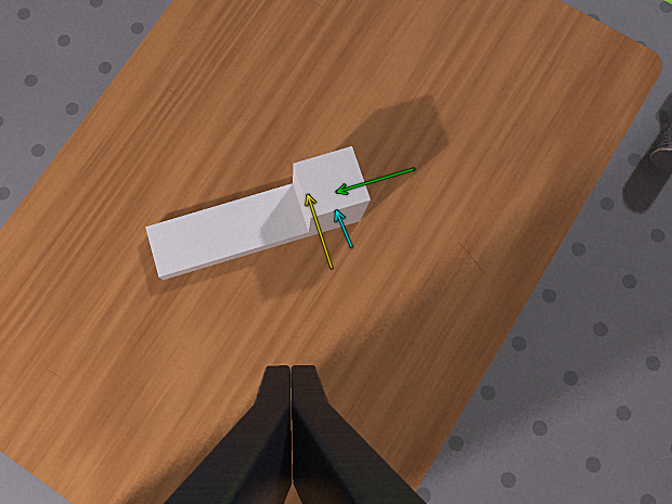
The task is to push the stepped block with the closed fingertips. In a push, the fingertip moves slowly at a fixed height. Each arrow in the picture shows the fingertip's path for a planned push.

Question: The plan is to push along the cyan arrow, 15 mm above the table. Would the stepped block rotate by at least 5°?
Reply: Yes.
